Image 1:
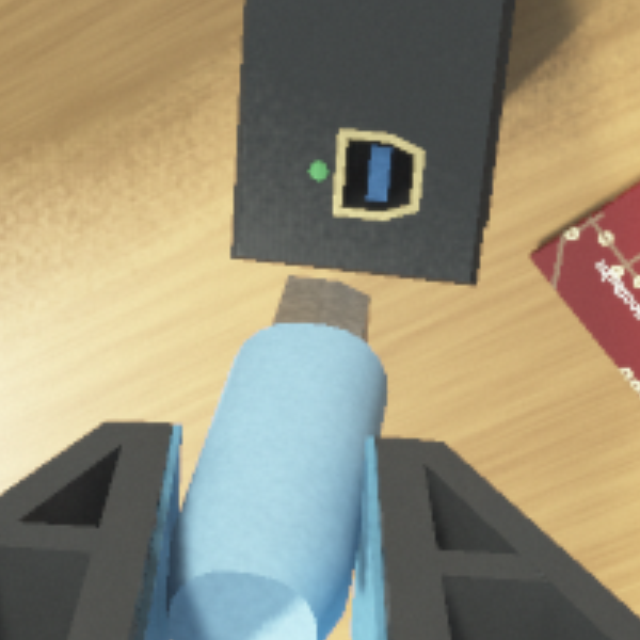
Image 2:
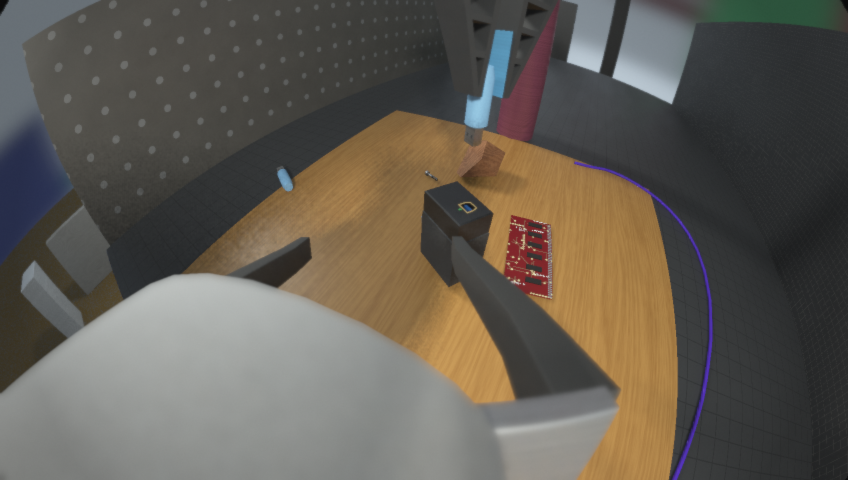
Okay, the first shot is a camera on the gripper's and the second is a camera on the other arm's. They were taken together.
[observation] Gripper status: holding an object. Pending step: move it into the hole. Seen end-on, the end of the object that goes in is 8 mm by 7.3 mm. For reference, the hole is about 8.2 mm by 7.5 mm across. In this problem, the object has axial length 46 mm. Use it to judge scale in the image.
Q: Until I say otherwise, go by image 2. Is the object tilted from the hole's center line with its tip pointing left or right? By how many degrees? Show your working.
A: Tip at (473, 143)
20 mm back along its center line: (477, 111)
If it were straight, that would be at (477, 111)
The difference has a component of 0.1 px right
At about 1.85 px/mm, that's 0.1 / 1.85 = 0.1 mm
Its back end leans asin(0.1 / 20) = 0° that way
=> 0 degrees
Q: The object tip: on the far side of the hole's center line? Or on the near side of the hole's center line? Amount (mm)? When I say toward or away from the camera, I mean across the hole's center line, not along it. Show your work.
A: Image 2: tip at (473, 143), hole at (468, 206)
Image 1: tip at (327, 319), hole at (378, 176)
Let g be the gap along the axis, d the offset away from image 2's camera, and s the offset to the right in image 2
s ≈ -3.3 mm
In image 2 it looks 36.9 mm out along the axis: 0.79 g + 0.61 d + 0.01 s = 36.9
In image 1 it looks 13.1 mm out along the axis: 0.38 g - 0.76 d + 0.52 s = 13.1
Solving: g = 44.6 mm, d = 2.8 mm
=> 2.8 mm to the far side
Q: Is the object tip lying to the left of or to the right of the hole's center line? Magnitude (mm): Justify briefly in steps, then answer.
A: Tip at (473, 143), hole at (468, 206)
Gap along the axis ≈ 44.5 mm
Pushed straight in, it lands at (463, 203)
Its miss has a component of 5.0 px left
Scale that way ≈ 1.52 px/mm
Offset = 5.0 / 1.52 = 3.3 mm
=> 3.3 mm left
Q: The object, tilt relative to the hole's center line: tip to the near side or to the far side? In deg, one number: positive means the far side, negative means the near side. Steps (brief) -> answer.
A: If it were straight, the object would be seen about 65° from end-on
It's seen about 64° from end-on
Its back end leans 65 - 64 = 1° to the near side, so its tip points to the far side
=> 1
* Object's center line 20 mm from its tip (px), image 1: (296, 432)
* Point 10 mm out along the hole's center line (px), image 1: (369, 211)
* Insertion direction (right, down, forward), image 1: [0.18, -0.45, 0.88]
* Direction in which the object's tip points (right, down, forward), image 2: [-0.05, 0.69, 0.72]
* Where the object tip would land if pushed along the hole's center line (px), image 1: (376, 140)
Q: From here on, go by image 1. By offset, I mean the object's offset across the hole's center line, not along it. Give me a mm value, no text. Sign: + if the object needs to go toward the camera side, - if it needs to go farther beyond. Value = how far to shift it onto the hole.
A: -4.0
